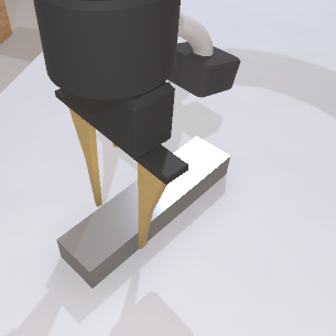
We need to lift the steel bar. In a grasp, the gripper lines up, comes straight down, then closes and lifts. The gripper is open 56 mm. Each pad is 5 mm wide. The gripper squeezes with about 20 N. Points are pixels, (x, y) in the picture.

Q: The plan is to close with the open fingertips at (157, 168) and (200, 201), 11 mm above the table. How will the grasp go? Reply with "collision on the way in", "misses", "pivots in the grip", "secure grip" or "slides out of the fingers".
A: pivots in the grip
